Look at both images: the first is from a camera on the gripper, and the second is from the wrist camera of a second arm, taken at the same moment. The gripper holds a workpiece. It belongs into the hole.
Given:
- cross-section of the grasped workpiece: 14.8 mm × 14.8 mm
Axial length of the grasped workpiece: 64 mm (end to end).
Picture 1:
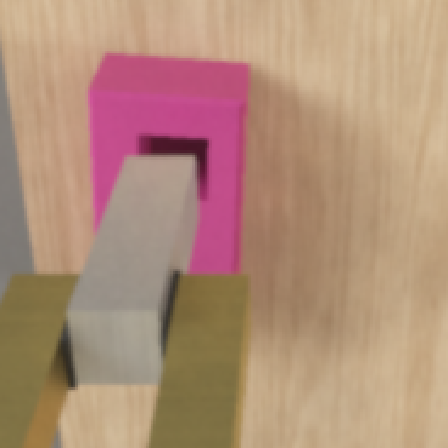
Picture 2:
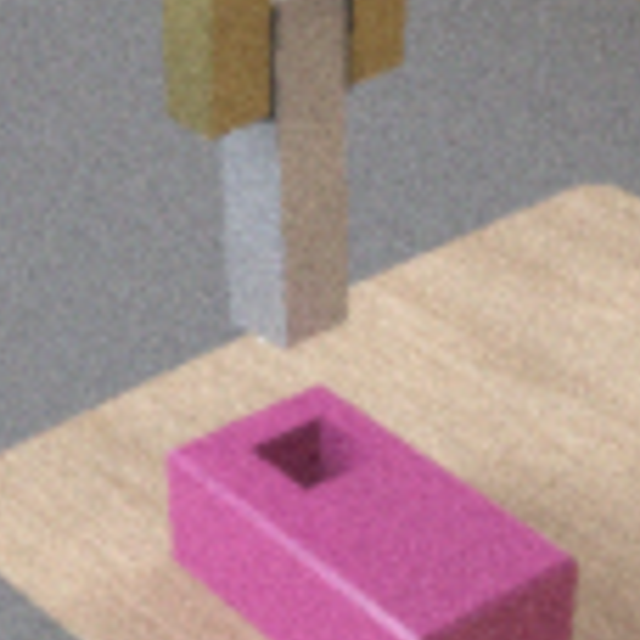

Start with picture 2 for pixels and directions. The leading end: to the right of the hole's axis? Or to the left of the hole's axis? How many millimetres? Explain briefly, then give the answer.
Leading end at [289, 320], hole at [313, 452]
Gap along the axis ≈ 24.4 mm
Pushed straight in, it lands at [290, 433]
Its miss has a component of 22.5 px left
Scale that way ≈ 5.47 px/mm
Offset = 22.5 / 5.47 = 4.1 mm
Answer: 4.1 mm left
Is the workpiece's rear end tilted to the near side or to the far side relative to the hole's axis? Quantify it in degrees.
2° to the far side
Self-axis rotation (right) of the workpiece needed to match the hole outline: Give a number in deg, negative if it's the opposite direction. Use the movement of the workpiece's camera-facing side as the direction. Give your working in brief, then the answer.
Across its leading end, its midline runs from [258, 336] to [320, 306]
Matched to the hole, that would run from [256, 334] to [322, 307]
So it's rolled about 4° right
Answer: -4
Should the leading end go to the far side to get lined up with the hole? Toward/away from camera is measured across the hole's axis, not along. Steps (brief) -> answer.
Picture 2: leading end at [289, 320], hole at [313, 452]
Picture 1: leading end at [163, 187], hole at [173, 168]
Let g be the gap along the axis, d the offset away from picture 2's camera, and s the offset to the right in picture 2
s ≈ -4.1 mm
In picture 2 it looks 23.4 mm out along the axis: 0.81 g + 0.58 d = 23.4
In picture 1 it looks 4.7 mm out along the axis: 0.46 g - 0.8 d + 0.38 s = 4.7
Solving: g = 24.4 mm, d = 6.2 mm
Answer: No
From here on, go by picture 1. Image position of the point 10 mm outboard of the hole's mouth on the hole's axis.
[168, 187]
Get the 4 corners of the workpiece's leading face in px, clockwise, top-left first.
[126, 156], [195, 156], [199, 217], [132, 217]
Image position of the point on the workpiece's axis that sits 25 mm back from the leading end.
[147, 240]
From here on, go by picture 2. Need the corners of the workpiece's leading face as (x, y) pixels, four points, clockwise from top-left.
[230, 321], [292, 292], [349, 320], [286, 350]
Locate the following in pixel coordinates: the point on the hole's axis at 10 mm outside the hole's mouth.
[313, 406]
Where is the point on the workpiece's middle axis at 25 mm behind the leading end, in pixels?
[285, 194]
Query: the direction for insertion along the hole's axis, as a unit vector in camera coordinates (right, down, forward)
[-0.04, 0.73, 0.69]
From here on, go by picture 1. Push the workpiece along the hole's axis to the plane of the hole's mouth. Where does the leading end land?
[175, 140]
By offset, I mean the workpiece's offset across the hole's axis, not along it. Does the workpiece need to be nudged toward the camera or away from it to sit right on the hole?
Away from it
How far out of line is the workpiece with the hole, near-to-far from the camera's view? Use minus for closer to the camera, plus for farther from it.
-7.3 mm
